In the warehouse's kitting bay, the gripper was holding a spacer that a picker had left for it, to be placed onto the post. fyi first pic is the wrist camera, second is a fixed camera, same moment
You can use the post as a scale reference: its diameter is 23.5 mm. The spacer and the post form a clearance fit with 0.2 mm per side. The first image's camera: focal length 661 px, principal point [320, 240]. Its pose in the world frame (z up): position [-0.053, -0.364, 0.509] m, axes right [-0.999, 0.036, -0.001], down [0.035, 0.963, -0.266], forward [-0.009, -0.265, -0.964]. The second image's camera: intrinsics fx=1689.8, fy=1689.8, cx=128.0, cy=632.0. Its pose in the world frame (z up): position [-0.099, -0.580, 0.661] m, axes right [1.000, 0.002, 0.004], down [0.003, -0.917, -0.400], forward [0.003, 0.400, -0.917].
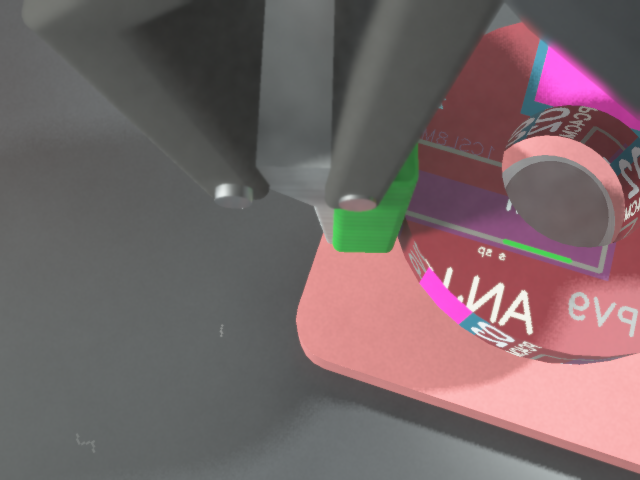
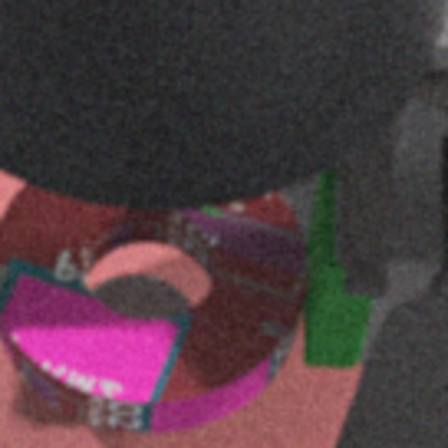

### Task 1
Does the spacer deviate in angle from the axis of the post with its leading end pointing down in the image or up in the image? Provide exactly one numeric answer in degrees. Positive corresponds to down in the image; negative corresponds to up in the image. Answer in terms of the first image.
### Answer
1

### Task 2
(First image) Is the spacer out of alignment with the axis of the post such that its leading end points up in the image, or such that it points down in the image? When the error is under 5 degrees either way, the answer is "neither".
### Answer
neither

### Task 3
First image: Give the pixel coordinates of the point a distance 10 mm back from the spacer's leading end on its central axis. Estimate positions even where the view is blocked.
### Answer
[576, 176]

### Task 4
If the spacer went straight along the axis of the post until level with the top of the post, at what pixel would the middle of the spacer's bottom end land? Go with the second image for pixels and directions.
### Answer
[147, 319]

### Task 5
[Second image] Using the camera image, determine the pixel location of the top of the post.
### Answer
[135, 318]

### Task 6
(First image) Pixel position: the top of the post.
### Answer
[555, 210]

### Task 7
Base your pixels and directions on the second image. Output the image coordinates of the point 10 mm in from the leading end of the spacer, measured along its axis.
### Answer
[149, 267]

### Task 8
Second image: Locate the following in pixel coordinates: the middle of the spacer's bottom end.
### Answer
[148, 298]

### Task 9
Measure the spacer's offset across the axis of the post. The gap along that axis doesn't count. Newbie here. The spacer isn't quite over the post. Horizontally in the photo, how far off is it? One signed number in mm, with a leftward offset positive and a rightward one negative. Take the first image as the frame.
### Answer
+2.3 mm

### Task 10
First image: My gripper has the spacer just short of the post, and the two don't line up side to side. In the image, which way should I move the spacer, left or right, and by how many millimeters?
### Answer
Right, 2.3 mm

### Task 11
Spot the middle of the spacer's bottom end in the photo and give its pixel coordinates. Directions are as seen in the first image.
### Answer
[554, 198]

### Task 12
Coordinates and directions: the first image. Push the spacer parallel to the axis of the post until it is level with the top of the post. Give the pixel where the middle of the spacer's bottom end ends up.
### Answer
[542, 210]

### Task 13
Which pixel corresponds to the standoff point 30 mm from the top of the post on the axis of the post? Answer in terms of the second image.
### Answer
[136, 219]

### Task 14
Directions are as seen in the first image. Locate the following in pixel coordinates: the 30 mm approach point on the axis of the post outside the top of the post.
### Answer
[628, 143]

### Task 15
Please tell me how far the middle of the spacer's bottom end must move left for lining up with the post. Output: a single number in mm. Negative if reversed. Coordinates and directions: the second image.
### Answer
2.3

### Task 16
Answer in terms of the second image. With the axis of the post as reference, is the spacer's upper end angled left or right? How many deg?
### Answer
0 degrees
